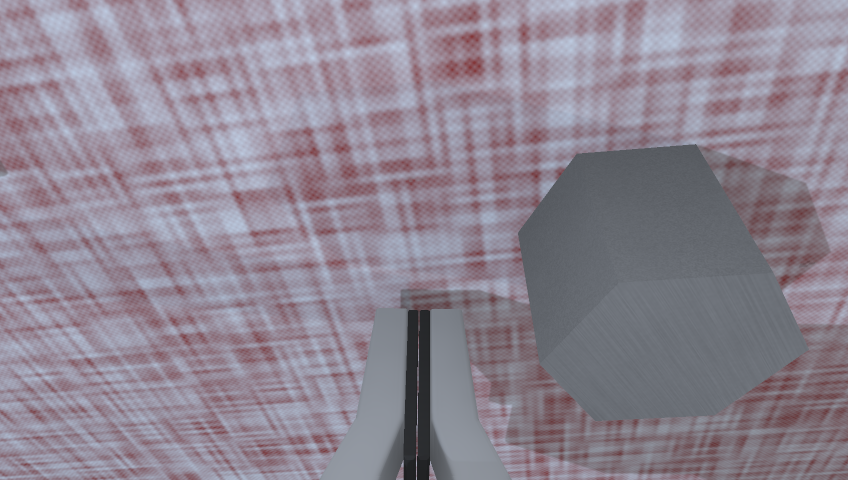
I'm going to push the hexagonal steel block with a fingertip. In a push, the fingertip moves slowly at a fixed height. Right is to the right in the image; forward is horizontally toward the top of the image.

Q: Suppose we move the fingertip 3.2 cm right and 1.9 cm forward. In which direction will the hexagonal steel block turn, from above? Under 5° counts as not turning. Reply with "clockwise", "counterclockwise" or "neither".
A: neither
